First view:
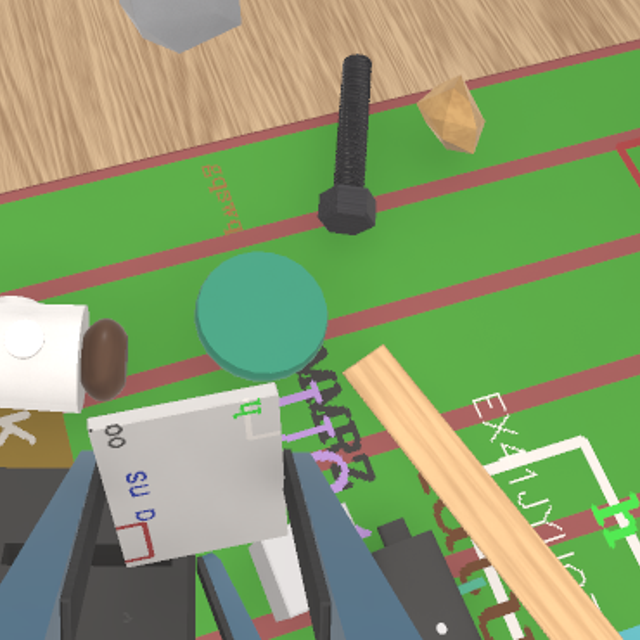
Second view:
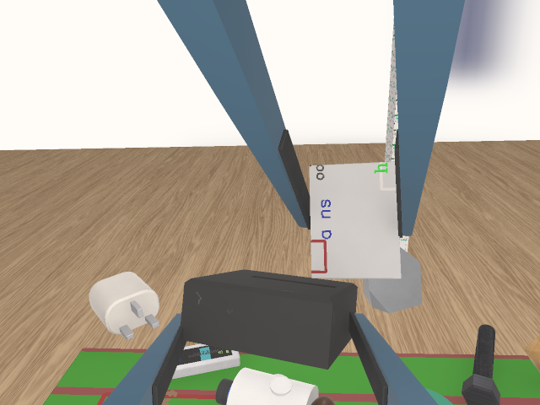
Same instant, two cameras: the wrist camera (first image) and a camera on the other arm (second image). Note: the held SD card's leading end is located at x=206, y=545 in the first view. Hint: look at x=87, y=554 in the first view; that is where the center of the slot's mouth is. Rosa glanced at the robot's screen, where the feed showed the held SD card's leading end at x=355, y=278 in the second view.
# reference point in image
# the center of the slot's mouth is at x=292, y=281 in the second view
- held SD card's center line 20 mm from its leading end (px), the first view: x=192, y=463
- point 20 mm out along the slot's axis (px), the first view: x=75, y=475
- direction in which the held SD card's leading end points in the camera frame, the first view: [0.12, 0.78, 0.62]
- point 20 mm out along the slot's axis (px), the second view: x=298, y=213
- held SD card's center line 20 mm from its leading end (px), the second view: x=353, y=206
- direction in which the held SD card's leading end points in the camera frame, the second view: [0.01, 1.00, -0.09]
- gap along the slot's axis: 3.1 mm
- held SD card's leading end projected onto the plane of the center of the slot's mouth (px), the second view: x=354, y=289
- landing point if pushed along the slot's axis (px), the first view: x=206, y=557
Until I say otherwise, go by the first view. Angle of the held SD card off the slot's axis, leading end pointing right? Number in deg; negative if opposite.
6
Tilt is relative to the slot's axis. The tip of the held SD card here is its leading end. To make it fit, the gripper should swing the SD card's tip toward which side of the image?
Left
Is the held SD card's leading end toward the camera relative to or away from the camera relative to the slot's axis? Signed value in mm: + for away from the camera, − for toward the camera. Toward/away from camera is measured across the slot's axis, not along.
-2.1
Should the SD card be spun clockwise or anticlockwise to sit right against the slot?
clockwise
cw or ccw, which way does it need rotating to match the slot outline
cw
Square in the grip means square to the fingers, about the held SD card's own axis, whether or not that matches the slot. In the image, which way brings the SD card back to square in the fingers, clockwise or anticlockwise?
clockwise
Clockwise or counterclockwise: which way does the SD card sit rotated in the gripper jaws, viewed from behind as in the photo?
Counterclockwise
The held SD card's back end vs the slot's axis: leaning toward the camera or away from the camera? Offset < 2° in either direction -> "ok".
ok
